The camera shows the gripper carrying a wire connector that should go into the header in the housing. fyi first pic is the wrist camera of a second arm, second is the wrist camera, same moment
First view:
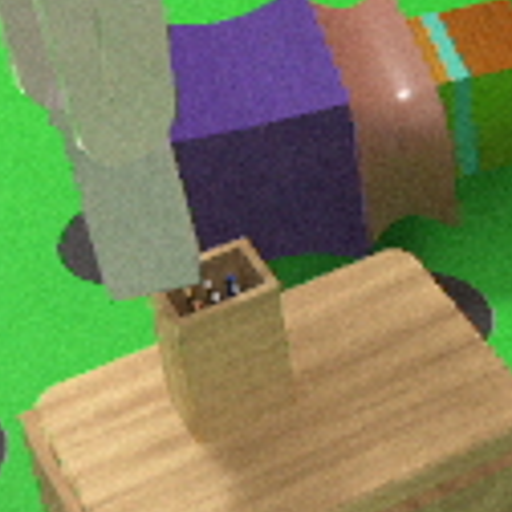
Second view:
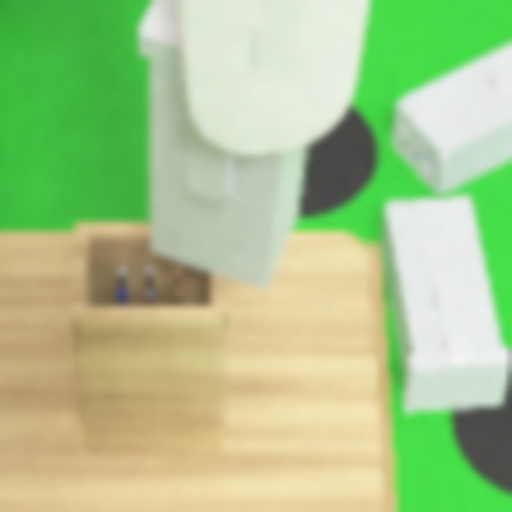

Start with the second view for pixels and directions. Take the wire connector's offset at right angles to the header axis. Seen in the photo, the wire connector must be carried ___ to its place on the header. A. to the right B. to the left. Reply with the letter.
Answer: B
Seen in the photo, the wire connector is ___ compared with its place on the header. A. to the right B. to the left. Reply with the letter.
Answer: A
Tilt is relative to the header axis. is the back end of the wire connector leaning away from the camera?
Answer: no
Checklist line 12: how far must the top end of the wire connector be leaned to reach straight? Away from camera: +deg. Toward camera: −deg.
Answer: 8°
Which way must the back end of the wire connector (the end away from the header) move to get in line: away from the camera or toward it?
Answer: Away from the camera
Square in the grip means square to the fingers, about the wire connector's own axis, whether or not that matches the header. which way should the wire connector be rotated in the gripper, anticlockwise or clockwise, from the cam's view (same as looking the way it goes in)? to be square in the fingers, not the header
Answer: anticlockwise
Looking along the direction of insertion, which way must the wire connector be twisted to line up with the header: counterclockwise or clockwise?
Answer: counterclockwise
